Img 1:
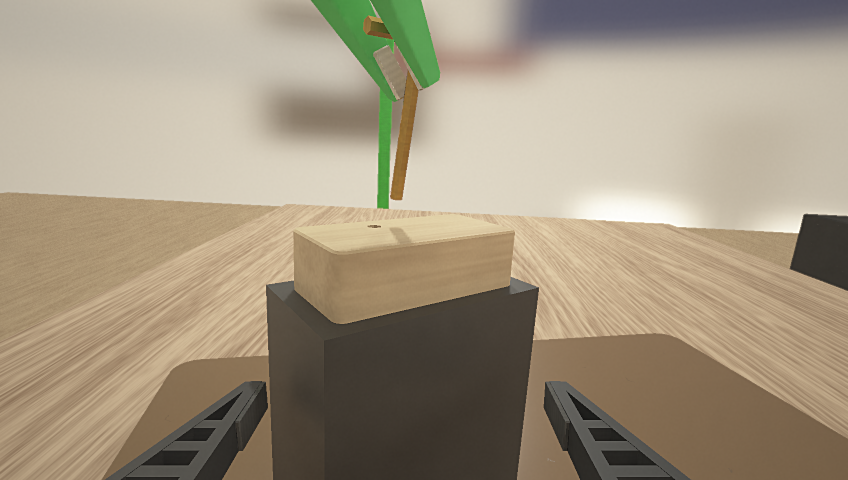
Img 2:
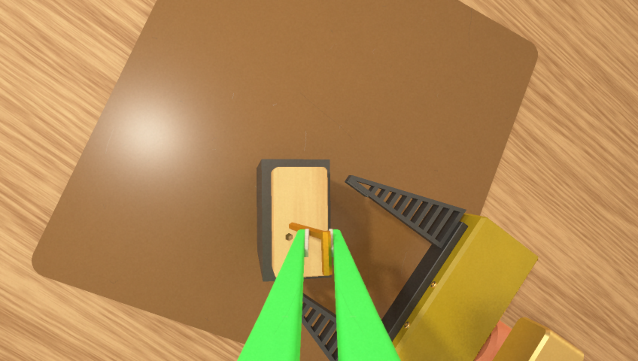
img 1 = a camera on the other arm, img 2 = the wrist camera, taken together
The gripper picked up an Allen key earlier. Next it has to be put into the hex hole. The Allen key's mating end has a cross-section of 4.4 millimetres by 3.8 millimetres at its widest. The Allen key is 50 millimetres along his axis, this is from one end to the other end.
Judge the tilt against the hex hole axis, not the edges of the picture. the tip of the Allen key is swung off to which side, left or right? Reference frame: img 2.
left

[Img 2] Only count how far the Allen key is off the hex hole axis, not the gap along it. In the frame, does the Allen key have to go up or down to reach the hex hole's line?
It has to go down in the frame.

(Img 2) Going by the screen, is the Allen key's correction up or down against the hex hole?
The correction is down on the screen.

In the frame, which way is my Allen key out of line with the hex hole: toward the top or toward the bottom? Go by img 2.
top
